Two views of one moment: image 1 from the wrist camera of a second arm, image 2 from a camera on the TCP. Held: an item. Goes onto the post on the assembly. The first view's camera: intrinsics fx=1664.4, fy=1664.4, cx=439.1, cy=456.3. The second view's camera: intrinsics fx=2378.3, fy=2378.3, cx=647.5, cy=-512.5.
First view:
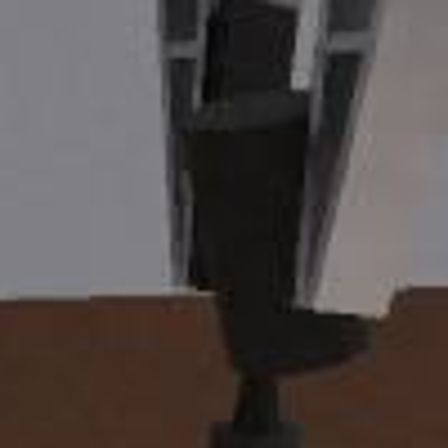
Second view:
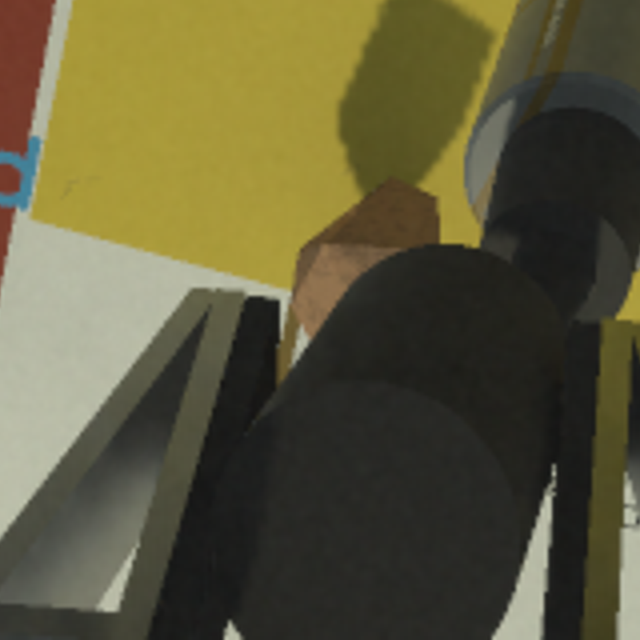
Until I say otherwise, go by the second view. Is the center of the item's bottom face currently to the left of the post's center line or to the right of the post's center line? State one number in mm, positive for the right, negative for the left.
-5.3
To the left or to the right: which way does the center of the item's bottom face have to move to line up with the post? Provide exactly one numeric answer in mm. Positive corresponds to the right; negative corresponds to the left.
5.3
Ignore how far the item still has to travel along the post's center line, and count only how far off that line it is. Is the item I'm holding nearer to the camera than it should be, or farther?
It's farther than it should be.
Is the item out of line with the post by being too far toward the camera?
No
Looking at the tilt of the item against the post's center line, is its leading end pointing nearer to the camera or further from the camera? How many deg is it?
further, 15°
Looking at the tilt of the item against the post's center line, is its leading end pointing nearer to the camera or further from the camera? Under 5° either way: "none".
further
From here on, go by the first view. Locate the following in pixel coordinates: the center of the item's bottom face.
x=300, y=349
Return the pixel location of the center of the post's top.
x=259, y=360
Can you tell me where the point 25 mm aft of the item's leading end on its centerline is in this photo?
x=263, y=148
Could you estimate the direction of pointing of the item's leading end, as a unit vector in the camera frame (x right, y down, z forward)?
[0.14, 0.90, 0.41]
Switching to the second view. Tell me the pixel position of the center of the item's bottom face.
x=446, y=374
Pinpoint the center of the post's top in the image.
x=536, y=337
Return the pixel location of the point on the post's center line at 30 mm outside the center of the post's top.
x=461, y=626
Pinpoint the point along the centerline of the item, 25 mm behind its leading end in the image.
x=378, y=511
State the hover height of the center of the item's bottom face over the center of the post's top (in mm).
2.4 mm
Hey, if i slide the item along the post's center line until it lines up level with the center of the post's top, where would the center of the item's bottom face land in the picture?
x=452, y=354
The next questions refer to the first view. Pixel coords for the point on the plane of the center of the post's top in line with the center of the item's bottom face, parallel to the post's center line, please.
x=300, y=368
